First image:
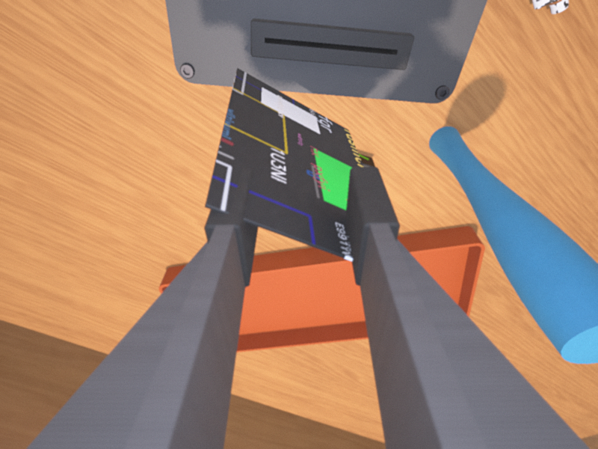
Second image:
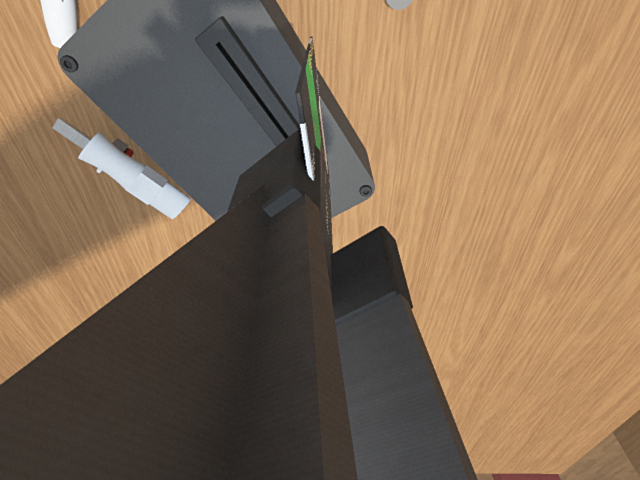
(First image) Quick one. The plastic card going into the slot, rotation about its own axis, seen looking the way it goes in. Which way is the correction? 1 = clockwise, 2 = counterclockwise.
2
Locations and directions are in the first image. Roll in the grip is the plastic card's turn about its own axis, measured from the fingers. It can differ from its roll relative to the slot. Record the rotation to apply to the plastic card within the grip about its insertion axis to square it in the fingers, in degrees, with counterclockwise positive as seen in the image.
+31.2°
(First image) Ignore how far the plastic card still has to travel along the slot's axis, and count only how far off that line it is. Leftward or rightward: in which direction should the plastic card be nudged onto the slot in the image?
Rightward
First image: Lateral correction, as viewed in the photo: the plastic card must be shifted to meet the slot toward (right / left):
Right
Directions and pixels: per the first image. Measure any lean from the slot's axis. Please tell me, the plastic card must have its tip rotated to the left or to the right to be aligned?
To the right.
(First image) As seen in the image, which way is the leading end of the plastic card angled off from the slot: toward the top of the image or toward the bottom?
top
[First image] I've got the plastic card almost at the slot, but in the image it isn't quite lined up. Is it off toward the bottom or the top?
bottom
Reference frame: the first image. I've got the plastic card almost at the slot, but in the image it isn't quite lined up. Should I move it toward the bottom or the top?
top
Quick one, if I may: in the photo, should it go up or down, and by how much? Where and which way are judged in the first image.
Up, 19 mm
